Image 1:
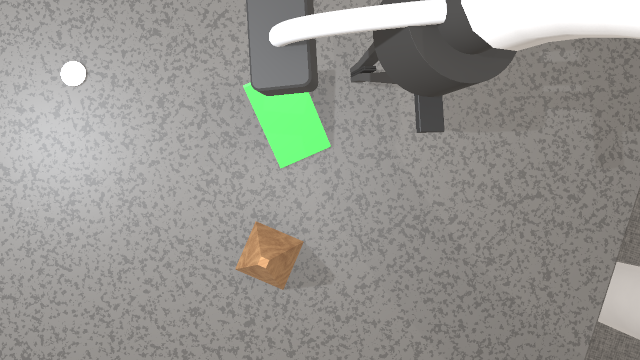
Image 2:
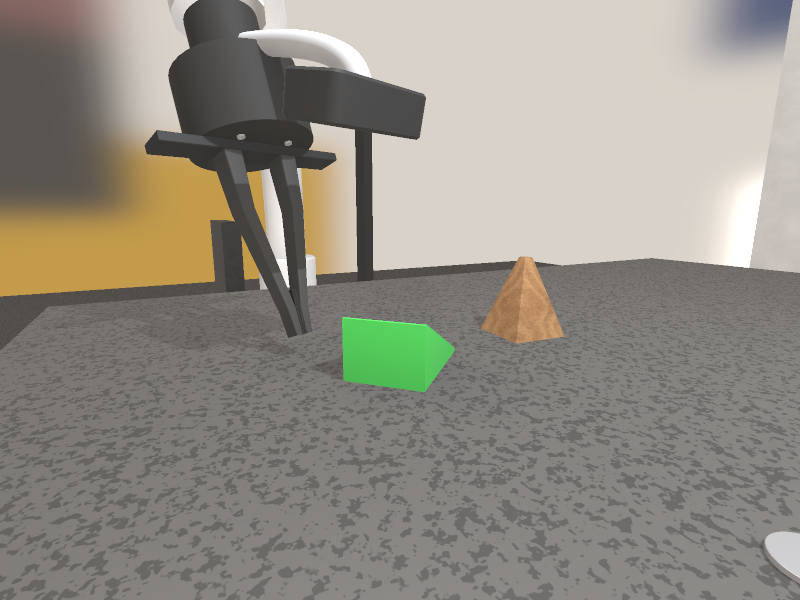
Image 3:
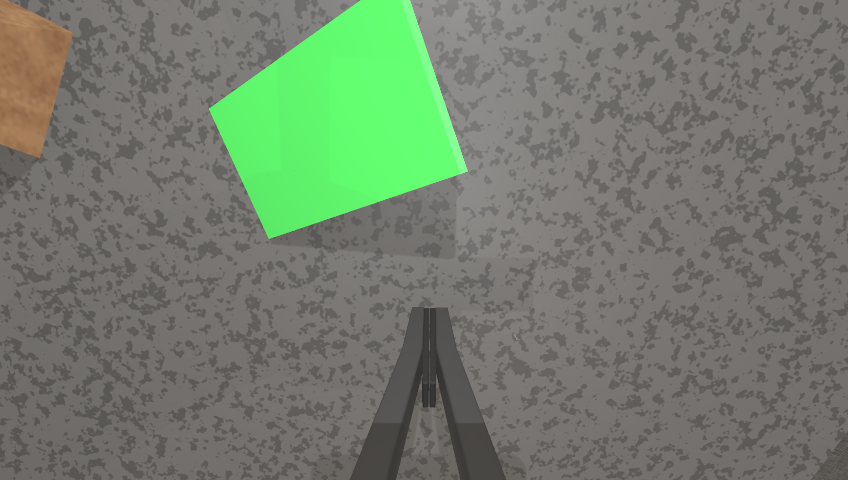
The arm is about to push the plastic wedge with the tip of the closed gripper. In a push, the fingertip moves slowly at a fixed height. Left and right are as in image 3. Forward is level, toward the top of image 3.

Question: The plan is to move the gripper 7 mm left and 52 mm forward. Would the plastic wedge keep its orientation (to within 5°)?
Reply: No.

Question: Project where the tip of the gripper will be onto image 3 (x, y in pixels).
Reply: (407, 163)

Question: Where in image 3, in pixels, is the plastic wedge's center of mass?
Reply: (357, 125)
